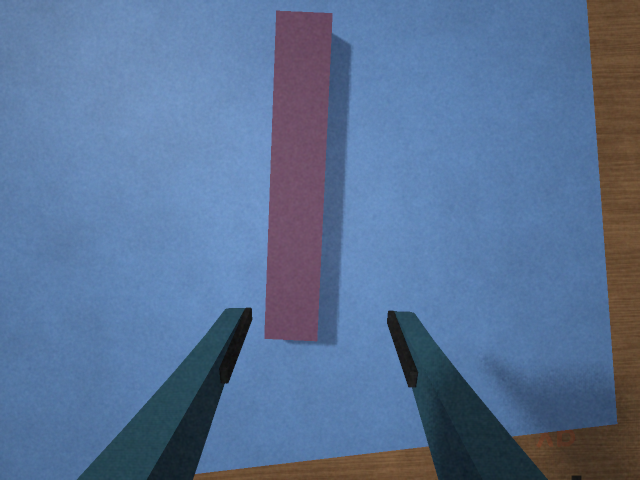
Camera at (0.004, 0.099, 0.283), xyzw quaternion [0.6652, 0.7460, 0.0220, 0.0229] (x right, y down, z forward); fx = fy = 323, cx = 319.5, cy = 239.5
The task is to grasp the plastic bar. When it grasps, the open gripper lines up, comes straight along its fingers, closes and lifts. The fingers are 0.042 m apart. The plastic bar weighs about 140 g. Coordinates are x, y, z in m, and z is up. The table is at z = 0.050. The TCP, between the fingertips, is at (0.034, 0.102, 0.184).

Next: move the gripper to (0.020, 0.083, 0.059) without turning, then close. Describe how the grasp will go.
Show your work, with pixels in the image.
Open fingertips: (266, 238) and (326, 239)
Their height above the table: 0.009 m
Way in: clear.
The fingers overlap it by 0.013 m from their tips.
Width at the pads: 0.035 m
Once gripped, the pads press on it head-on.
Weight: about 140 g
Center of mass: (298, 183)
The pads can hold that.
Answer: It's held firmly, and lifts cleanly.

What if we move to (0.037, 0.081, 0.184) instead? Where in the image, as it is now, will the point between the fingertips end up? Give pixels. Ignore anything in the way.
(251, 317)

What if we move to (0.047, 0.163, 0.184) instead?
(509, 378)
